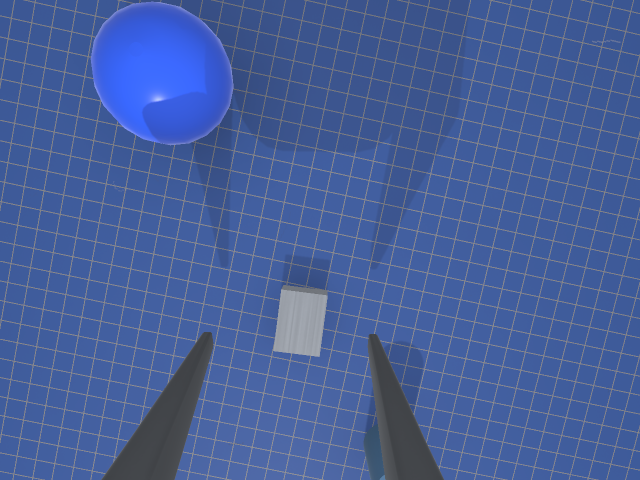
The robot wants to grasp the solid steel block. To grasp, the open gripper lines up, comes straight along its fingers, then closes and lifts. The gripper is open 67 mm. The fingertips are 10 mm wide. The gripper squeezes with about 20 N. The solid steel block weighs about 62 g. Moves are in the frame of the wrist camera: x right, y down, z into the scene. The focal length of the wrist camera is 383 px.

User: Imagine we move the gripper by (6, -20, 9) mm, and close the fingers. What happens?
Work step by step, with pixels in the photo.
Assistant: Open fingertips: (232, 290) and (379, 292)
Their height above the table: 17 mm
Way in: clear.
Between the pads: nothing. They close 3 mm short of it.
Answer: The fingers miss it, and close on air.

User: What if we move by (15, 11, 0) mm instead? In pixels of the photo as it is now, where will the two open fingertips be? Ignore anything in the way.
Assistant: (247, 363) and (402, 365)

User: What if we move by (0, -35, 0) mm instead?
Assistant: (212, 258) and (368, 260)
